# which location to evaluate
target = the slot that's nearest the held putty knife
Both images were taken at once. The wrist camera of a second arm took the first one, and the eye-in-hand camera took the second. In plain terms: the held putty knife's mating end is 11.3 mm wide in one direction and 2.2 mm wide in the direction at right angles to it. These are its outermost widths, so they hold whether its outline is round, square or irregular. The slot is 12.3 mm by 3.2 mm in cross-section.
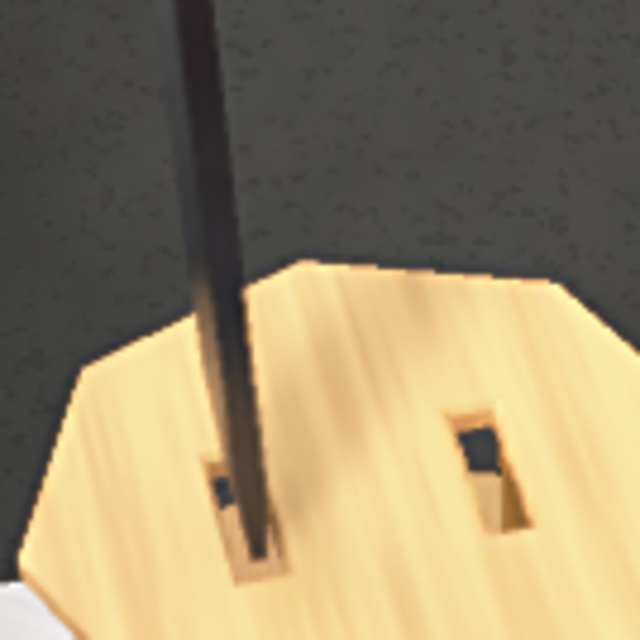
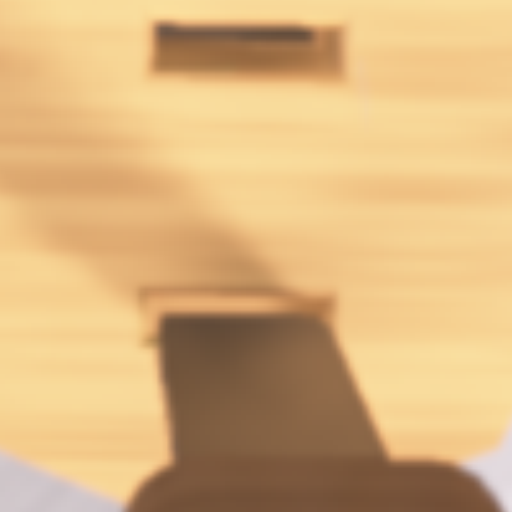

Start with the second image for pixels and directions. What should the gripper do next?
It's lined up and straight, so push it straight in.
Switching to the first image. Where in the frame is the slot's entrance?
[245, 513]
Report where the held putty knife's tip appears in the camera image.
[244, 509]
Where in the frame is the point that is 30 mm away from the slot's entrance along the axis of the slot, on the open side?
[200, 151]
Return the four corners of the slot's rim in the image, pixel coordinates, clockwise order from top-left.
[206, 457], [250, 449], [285, 571], [240, 580]
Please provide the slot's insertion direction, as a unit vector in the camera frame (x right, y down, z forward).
[0.01, 0.58, 0.81]
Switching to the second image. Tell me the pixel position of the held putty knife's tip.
[237, 320]
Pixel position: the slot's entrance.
[237, 319]
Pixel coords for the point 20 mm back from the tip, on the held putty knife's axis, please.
[256, 384]
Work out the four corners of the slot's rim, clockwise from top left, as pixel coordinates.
[146, 294], [330, 297], [327, 344], [145, 341]
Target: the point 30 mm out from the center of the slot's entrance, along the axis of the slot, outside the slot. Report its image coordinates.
[267, 420]
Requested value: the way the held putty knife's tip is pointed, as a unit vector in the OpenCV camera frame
[-0.02, -0.33, 0.94]
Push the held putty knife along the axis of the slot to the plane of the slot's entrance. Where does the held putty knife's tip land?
[237, 319]
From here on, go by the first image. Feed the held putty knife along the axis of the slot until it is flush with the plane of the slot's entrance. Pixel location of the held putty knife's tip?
[245, 513]
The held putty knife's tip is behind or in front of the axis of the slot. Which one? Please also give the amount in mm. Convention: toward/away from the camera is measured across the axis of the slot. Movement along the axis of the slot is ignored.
0.0 mm
